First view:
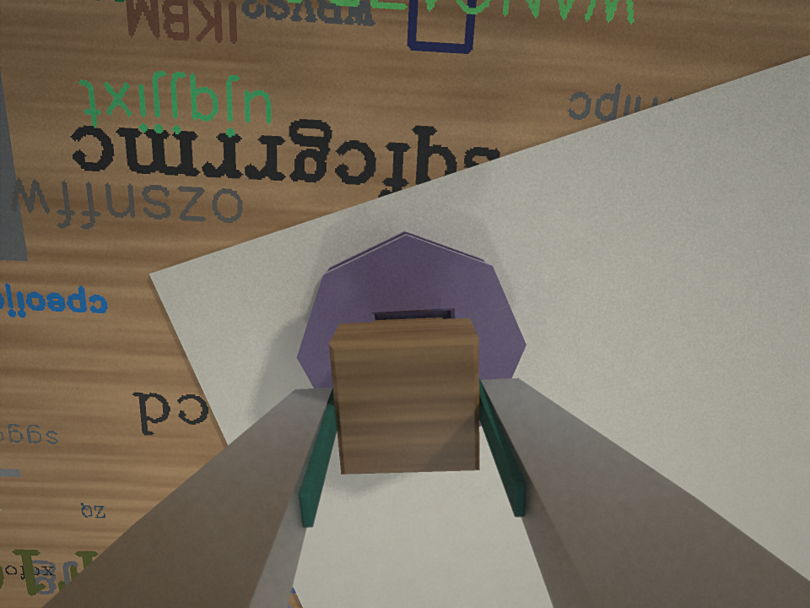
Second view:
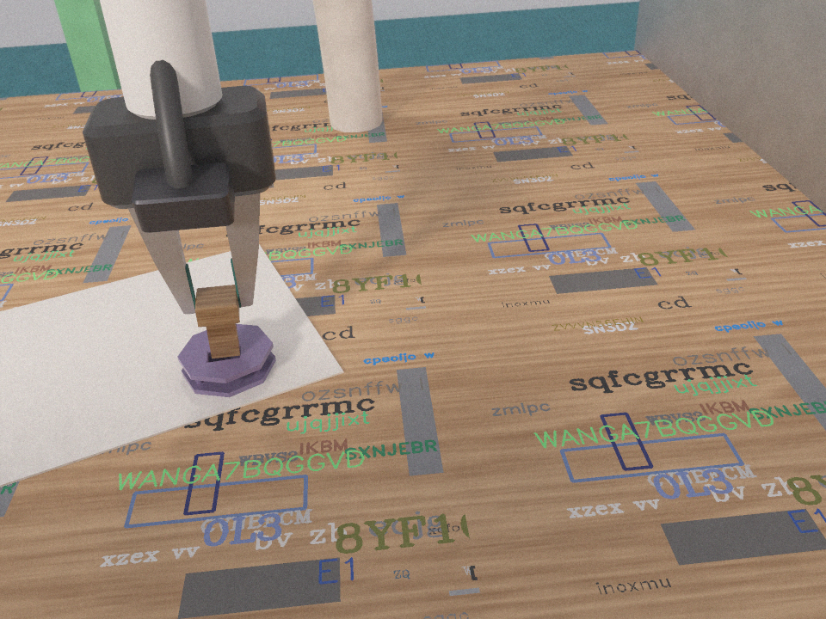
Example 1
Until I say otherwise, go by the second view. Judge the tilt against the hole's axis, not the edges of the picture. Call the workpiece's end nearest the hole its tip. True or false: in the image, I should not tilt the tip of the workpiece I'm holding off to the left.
True

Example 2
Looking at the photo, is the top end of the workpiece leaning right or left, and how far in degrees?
Right, 3°

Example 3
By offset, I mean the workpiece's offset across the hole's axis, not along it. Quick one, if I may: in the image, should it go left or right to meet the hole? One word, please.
left

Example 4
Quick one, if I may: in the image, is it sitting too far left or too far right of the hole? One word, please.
right

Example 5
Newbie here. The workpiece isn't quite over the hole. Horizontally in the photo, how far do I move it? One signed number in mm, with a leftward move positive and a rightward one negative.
+1.6 mm
